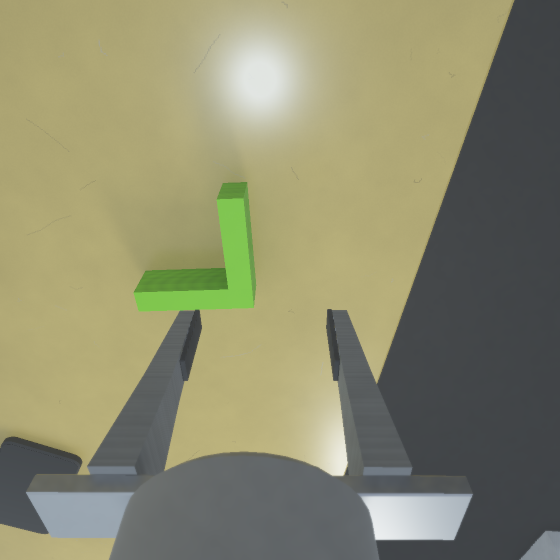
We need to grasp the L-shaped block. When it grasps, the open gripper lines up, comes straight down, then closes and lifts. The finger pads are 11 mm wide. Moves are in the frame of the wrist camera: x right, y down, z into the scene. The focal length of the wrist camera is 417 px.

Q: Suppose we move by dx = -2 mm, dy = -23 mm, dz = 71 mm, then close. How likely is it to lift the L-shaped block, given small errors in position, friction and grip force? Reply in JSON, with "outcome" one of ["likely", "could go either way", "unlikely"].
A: {"outcome": "could go either way"}

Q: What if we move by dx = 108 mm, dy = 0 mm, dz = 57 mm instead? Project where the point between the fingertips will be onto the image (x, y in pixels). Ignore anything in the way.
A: (446, 309)

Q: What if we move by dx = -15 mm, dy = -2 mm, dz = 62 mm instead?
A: (244, 306)

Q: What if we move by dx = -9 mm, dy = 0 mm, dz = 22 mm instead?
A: (248, 314)

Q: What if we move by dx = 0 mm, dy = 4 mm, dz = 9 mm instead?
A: (264, 324)

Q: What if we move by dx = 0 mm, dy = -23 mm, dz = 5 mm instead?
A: (264, 270)

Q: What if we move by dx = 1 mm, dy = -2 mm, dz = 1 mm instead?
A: (265, 314)

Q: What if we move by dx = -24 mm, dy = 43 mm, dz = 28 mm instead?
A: (220, 394)
